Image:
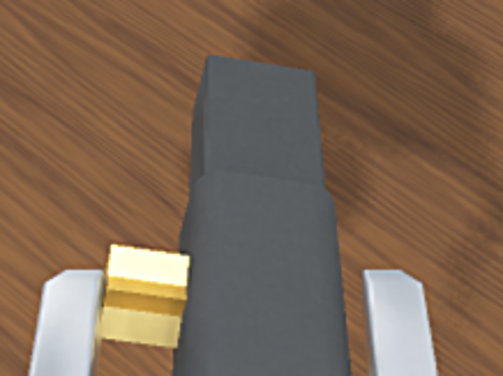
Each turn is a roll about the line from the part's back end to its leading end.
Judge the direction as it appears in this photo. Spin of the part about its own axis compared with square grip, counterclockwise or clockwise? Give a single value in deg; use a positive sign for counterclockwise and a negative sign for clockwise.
-12
